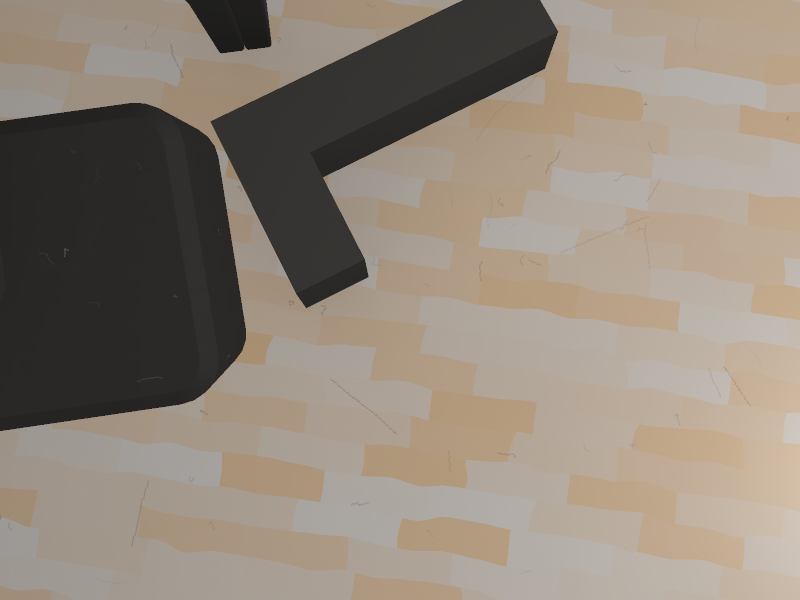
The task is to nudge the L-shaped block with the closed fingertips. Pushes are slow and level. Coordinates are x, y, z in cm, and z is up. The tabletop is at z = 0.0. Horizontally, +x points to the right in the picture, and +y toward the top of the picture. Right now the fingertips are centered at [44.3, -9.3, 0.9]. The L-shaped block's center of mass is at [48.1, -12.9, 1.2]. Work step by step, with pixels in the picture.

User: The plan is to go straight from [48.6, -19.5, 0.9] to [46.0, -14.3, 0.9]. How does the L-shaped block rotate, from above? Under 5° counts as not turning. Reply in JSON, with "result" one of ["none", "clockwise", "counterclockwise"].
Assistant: Center of mass: [366, 128]
Path: [385, 358] to [294, 179]
Looking along the push, its line passes 2.5 cm left of the center of mass.
Pushing on the left turns it clockwise.
Answer: {"result": "clockwise"}
